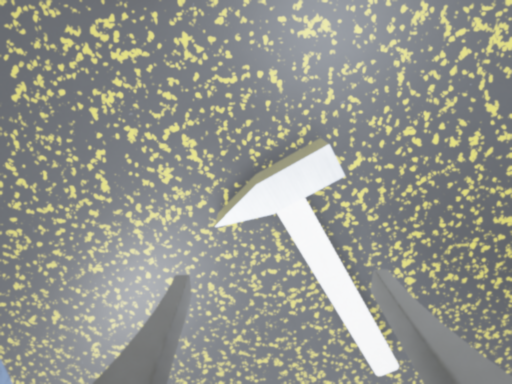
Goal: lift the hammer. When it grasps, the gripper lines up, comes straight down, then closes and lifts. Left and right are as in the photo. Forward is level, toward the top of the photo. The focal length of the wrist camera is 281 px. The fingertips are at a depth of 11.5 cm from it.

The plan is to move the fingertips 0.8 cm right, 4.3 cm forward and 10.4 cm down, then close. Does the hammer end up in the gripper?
No

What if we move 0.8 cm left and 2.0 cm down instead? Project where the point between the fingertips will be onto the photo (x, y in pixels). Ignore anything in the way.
(260, 256)

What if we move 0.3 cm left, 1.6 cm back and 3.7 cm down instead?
(268, 263)

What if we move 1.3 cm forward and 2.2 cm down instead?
(278, 229)

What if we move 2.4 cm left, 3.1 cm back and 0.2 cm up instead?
(224, 345)
